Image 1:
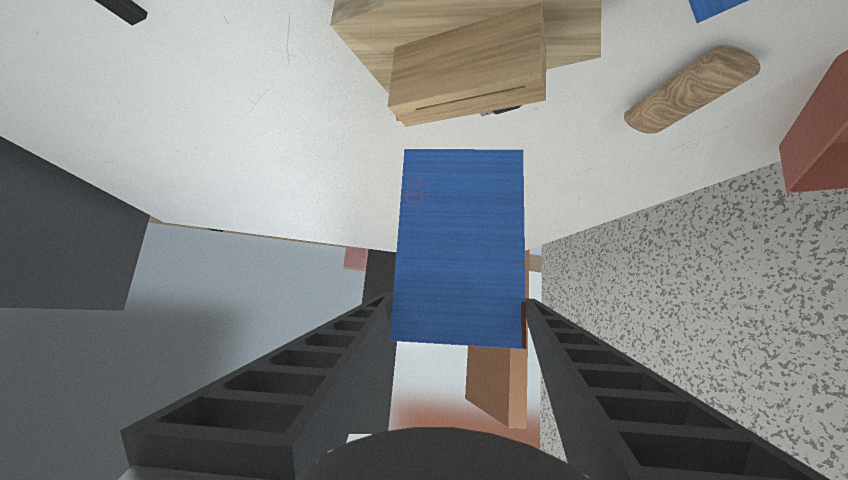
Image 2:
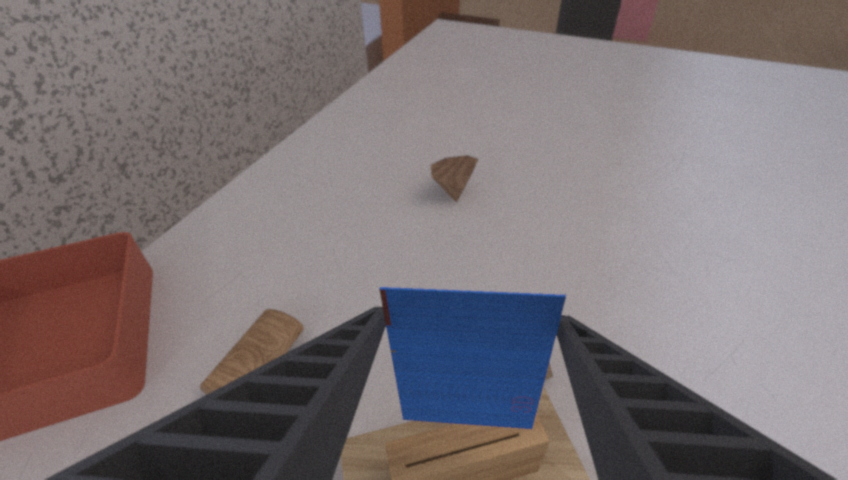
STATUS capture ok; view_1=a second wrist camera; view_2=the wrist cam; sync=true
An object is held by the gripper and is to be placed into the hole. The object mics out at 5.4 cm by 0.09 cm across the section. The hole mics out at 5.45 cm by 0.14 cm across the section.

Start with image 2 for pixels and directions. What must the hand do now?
Roll the object 20° anticlockwise, as seen from its back end. Then push it straight in.
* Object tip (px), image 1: (462, 149)
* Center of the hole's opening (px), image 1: (466, 99)
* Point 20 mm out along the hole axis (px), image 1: (463, 137)
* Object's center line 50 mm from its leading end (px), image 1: (459, 256)
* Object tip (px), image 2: (466, 423)
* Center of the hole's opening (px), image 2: (463, 449)
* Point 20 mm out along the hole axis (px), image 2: (465, 429)
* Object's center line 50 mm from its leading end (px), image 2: (468, 358)
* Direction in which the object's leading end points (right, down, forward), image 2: [0.05, 0.72, 0.69]
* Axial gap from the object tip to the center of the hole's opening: 26 mm
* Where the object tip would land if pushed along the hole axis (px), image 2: (464, 449)
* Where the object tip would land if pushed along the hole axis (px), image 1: (466, 99)
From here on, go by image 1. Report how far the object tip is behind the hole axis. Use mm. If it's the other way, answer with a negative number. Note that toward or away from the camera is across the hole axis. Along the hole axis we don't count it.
0
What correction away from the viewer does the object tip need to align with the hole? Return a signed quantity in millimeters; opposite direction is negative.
0
